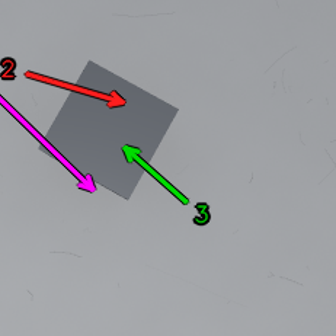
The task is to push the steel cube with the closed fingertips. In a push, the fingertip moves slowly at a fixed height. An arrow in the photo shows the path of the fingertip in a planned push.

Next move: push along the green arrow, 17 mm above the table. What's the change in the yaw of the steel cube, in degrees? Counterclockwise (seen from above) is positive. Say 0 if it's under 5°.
0
